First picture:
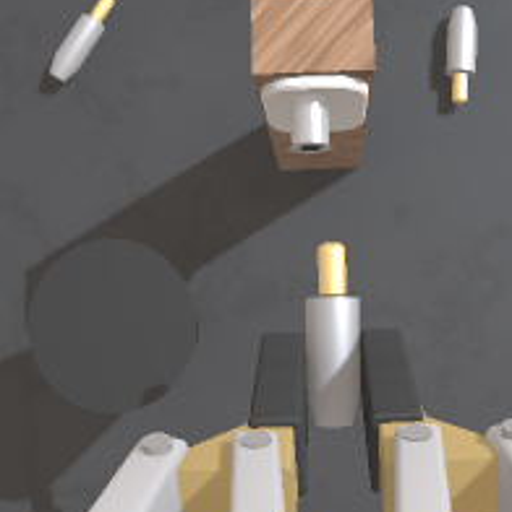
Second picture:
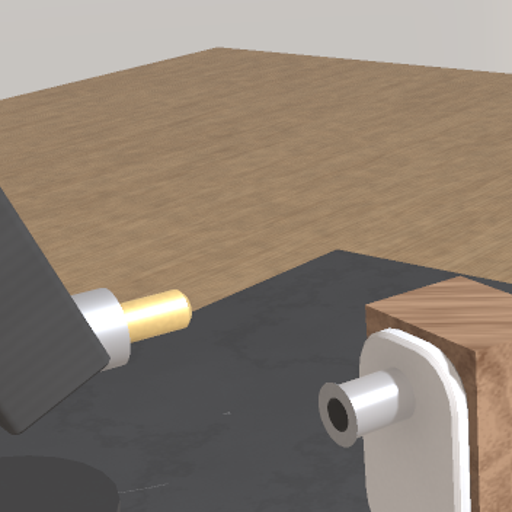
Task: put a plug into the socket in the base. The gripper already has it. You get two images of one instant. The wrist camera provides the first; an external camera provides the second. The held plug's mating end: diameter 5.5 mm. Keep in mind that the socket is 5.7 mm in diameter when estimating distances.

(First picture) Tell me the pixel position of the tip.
(331, 244)

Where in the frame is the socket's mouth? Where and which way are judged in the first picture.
(310, 148)

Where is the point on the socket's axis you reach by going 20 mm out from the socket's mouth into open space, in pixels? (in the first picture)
(313, 230)

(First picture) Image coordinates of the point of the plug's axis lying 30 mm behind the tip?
(333, 393)

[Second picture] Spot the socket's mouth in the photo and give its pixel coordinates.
(337, 414)

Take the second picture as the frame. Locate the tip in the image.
(185, 307)

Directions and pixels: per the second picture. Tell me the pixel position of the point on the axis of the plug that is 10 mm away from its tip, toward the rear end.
(119, 324)

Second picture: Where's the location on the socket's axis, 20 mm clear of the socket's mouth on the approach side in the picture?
(229, 453)

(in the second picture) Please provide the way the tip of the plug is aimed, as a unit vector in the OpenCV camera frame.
[0.82, -0.25, 0.52]

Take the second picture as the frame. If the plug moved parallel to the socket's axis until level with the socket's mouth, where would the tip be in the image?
(342, 262)

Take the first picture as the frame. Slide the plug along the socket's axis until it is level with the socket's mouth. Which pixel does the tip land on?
(326, 116)

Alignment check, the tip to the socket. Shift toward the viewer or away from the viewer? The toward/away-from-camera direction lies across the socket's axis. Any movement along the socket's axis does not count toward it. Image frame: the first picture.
Away

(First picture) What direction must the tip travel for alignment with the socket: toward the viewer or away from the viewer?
Away

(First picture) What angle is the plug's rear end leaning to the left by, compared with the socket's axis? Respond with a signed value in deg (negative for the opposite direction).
+1.4

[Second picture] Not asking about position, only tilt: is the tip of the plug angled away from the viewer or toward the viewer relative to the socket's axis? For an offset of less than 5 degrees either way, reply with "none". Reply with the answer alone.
none

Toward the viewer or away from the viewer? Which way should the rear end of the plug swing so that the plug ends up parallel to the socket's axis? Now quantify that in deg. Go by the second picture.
Toward, 1.2 degrees
